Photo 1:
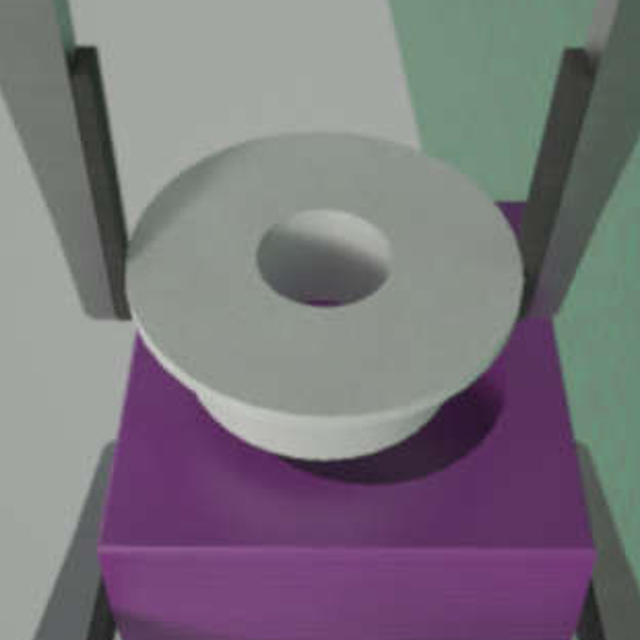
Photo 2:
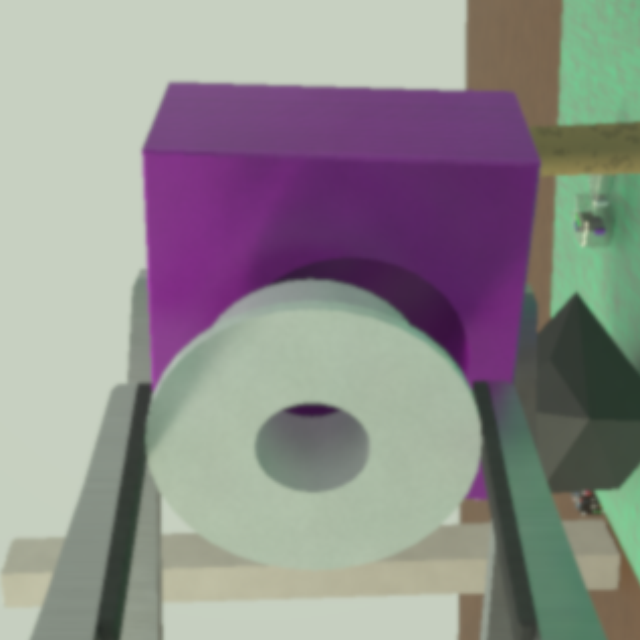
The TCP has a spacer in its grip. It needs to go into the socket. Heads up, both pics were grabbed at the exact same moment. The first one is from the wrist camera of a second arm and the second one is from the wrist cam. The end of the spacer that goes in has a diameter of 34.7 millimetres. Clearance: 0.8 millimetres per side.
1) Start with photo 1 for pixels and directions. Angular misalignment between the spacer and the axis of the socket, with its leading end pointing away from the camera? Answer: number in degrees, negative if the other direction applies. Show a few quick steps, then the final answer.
If it were straight, the spacer would be seen about 42° from end-on
It's seen about 40° from end-on
Its tail end leans 42 - 40 = 2° towards the camera, so its leading end points away from the camera
So: 2
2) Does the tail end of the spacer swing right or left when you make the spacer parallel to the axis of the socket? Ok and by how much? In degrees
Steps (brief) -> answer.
Leading end at (321, 346)
10 mm back along its center line: (323, 293)
If it were straight, that would be at (319, 291)
The difference has a component of 3.2 px right
At about 8.15 px/mm, that's 3.2 / 8.15 = 0.4 mm
Its tail end leans asin(0.4 / 10) = 2° that way, so its leading end points left
So: 2° left
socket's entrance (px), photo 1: (368, 369)
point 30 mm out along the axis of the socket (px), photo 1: (371, 194)
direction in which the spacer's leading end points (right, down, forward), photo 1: [-0.02, 0.71, 0.71]
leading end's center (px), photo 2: (311, 375)
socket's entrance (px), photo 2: (351, 358)
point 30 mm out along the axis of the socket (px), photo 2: (352, 490)
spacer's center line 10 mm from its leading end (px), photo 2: (311, 418)
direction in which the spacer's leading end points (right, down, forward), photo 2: [0.03, -0.46, 0.89]
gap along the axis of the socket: 4.7 mm
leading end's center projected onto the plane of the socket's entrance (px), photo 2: (312, 357)
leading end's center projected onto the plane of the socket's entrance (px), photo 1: (321, 370)
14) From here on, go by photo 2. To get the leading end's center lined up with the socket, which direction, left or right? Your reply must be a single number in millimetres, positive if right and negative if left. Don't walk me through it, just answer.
6.1
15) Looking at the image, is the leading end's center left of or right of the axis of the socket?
left
